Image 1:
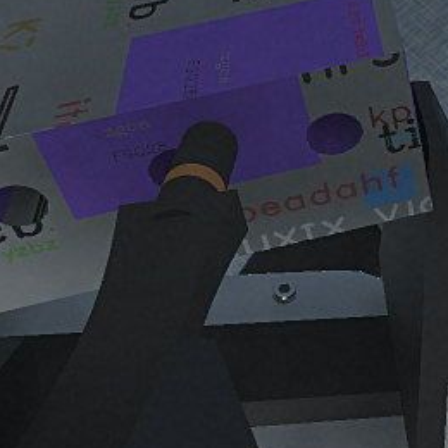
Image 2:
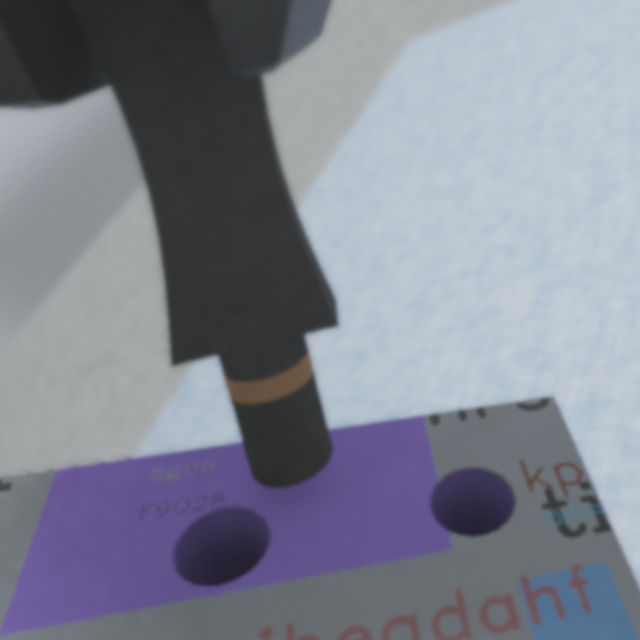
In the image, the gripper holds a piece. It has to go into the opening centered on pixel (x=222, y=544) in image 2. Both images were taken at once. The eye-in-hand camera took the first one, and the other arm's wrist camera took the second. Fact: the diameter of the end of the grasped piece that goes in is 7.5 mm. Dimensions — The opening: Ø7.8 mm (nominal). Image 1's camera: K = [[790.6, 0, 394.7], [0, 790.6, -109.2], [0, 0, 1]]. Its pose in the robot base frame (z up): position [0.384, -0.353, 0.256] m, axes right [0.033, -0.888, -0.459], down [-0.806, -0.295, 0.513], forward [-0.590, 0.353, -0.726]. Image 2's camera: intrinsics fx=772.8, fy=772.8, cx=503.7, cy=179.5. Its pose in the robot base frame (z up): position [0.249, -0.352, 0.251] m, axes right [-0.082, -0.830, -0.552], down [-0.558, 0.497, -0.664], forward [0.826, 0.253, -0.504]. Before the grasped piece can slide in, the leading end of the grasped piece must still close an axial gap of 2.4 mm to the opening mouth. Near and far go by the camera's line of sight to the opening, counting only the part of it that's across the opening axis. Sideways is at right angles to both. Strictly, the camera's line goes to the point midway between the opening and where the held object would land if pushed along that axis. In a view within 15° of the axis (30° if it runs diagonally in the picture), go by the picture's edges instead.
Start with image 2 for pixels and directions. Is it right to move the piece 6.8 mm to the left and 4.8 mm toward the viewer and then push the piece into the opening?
Not yet. Swing the piece's back end 6.2 deg to the right and 11.4 deg toward the viewer, pivoting on its tip. Then make that move, and guide it straight in.
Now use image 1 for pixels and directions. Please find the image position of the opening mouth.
(178, 170)
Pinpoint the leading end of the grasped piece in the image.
(210, 144)
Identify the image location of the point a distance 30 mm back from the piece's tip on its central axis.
(140, 339)
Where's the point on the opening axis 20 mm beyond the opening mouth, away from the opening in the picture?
(163, 304)
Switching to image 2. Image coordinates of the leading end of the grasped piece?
(293, 462)
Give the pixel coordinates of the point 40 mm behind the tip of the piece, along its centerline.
(178, 28)
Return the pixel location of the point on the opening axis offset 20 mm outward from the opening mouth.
(188, 355)
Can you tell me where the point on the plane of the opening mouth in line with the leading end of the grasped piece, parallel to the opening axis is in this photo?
(295, 481)
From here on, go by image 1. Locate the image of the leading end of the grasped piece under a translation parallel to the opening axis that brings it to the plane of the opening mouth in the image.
(211, 130)
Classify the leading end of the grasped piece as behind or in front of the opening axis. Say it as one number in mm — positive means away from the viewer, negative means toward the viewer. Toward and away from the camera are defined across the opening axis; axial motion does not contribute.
-7.4
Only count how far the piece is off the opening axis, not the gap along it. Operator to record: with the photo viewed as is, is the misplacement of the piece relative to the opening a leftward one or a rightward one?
Rightward
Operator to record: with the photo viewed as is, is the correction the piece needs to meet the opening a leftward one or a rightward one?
Leftward
